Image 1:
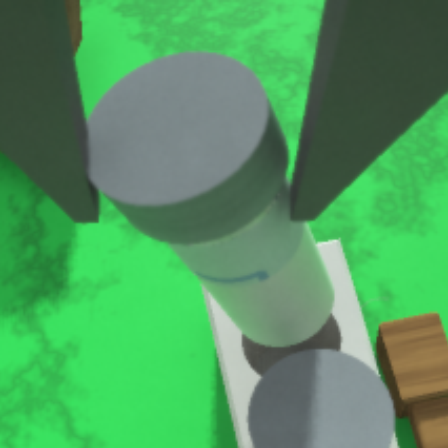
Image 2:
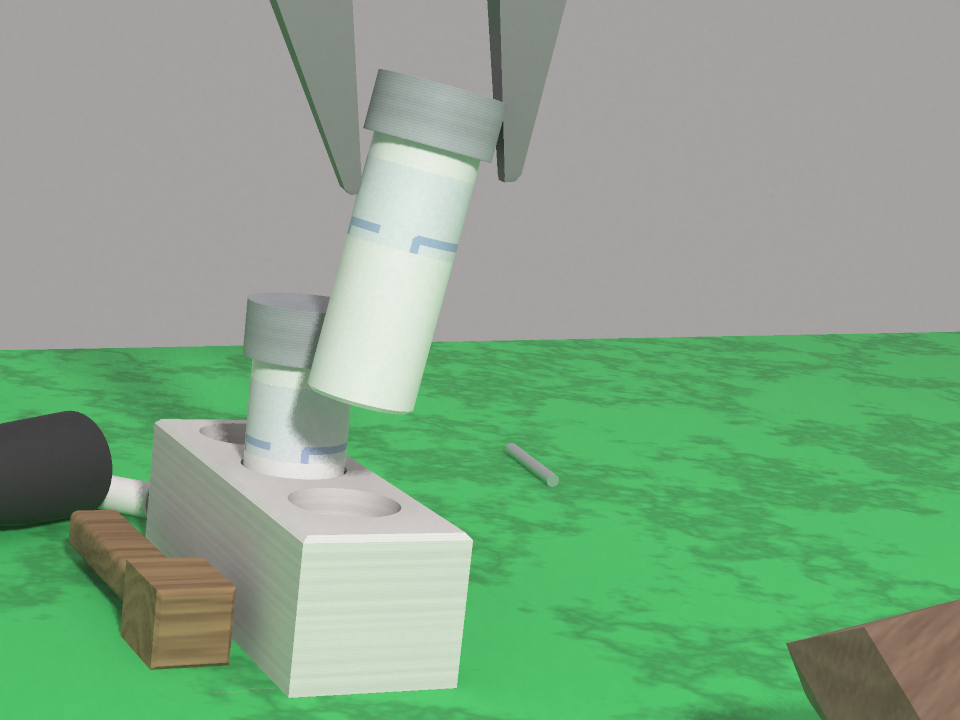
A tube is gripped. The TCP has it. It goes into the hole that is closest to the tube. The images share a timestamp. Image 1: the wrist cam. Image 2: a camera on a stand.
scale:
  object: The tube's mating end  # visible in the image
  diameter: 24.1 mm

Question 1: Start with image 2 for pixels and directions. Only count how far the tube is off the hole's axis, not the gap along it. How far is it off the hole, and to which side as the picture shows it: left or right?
1 mm to the right
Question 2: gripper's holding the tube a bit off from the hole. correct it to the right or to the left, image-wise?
to the left
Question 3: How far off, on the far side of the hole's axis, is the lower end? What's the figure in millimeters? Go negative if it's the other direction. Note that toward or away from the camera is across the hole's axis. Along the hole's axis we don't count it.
0
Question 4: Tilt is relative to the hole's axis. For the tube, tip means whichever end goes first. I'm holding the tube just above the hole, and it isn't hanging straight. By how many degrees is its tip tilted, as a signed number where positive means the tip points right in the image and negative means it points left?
-9°
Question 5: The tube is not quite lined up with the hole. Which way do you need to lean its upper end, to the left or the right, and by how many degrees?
To the left, 9°
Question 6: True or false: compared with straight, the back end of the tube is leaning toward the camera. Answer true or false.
false
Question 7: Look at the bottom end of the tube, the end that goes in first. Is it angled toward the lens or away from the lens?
toward
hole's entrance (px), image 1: [291, 339]
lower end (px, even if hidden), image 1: [282, 299]
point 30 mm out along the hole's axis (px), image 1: [285, 289]
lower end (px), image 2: [359, 400]
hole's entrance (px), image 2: [344, 502]
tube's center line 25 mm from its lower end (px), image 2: [388, 291]
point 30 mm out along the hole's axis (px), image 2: [357, 370]
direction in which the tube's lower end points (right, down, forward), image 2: [-0.26, 0.96, 0.10]
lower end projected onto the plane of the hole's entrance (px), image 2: [349, 503]
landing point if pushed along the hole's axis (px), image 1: [287, 337]
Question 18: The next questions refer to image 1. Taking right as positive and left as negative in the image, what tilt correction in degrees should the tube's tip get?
-10°
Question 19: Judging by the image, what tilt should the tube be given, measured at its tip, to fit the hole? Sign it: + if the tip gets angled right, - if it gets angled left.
-10°
